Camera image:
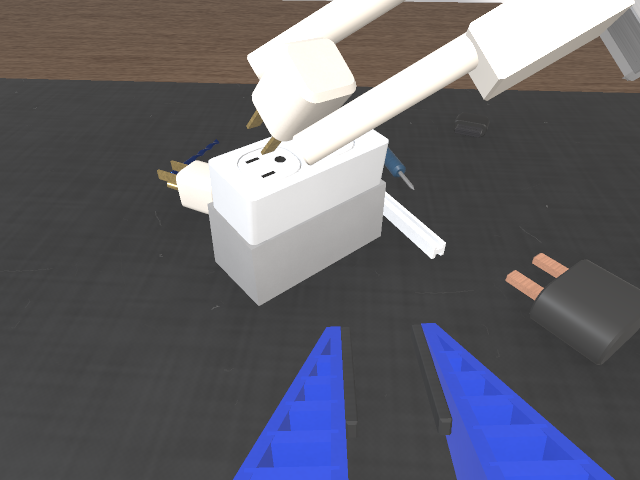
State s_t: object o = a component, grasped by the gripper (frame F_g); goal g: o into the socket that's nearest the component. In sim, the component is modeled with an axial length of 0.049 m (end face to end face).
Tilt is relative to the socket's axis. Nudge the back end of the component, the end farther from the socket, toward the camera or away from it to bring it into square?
Away from it

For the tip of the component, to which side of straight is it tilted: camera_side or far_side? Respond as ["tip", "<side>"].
["tip", "far_side"]

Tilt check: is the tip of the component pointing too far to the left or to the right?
left

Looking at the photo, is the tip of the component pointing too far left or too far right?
It's pointing too far left.
